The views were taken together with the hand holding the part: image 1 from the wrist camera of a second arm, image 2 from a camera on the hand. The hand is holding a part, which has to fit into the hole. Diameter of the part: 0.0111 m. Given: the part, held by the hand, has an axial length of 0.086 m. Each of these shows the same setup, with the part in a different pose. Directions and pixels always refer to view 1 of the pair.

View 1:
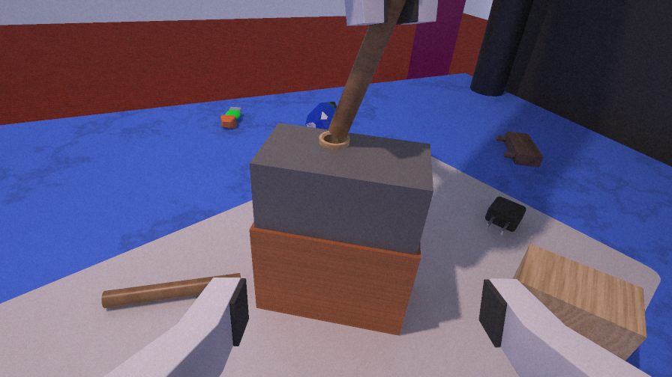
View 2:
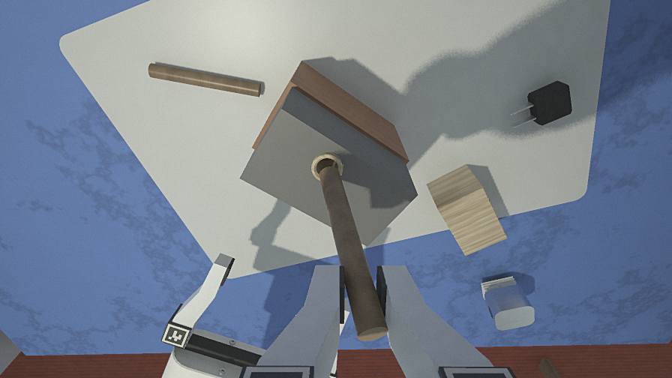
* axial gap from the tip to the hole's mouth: 3.8 mm

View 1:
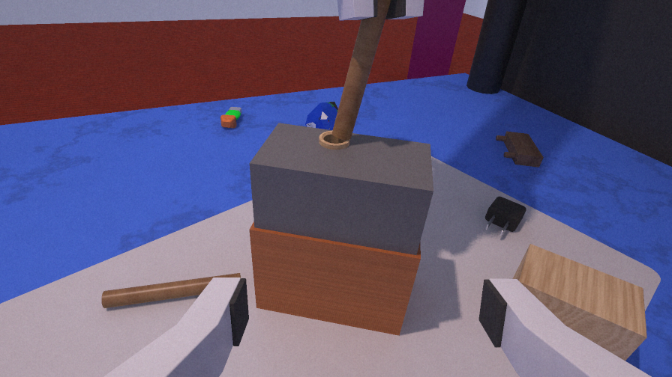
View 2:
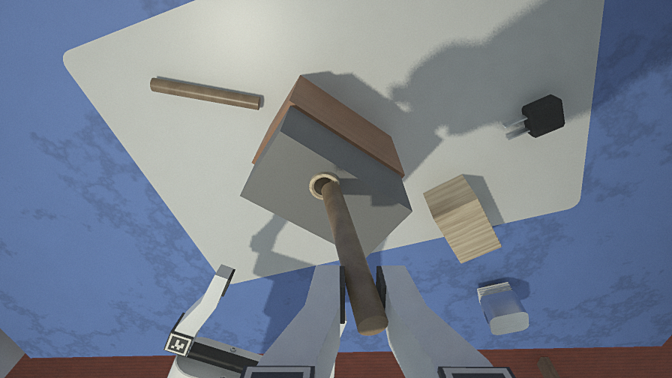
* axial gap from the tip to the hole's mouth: 1.2 mm

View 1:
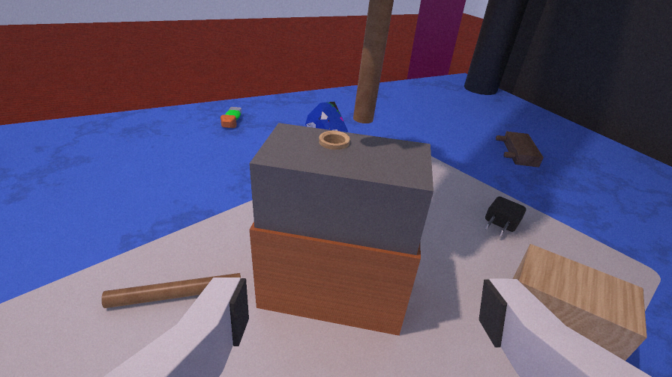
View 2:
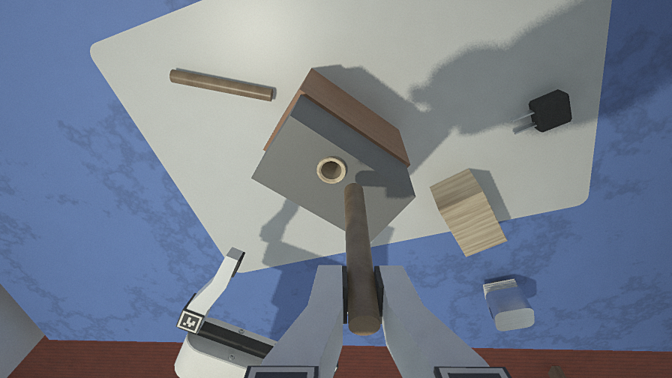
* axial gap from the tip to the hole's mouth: 12.1 mm

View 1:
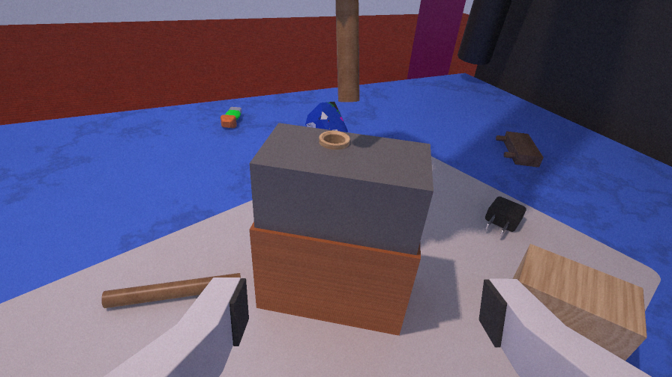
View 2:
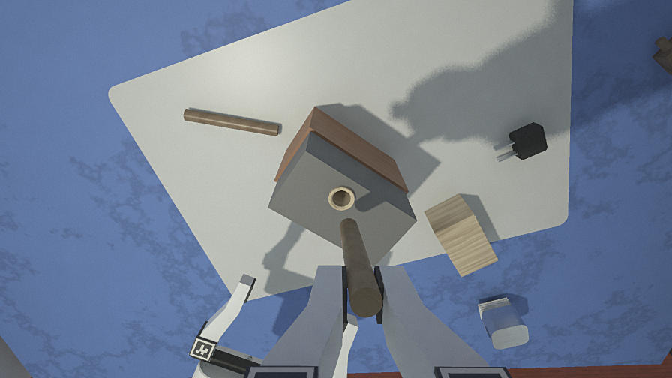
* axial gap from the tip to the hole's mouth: 23.6 mm

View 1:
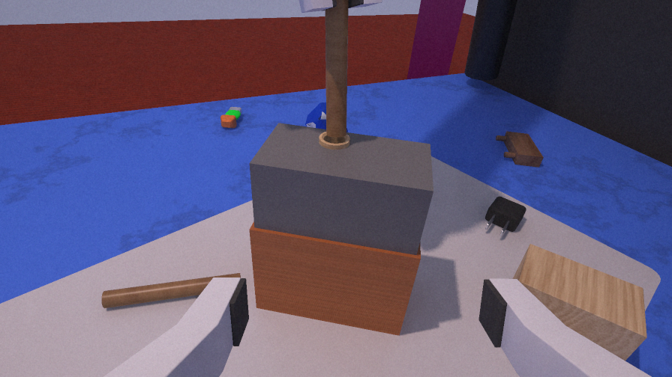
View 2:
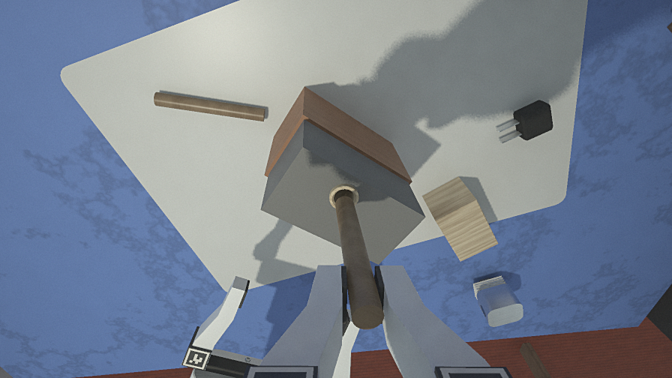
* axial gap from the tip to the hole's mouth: 3.0 mm

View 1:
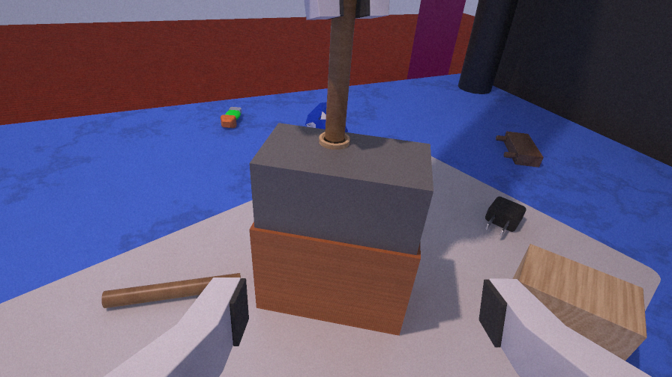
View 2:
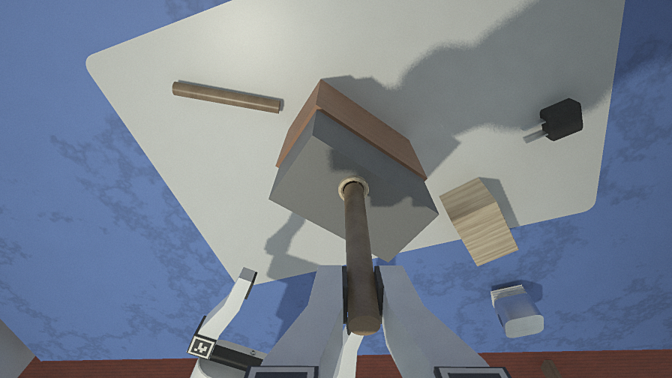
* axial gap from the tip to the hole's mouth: 0.1 mm
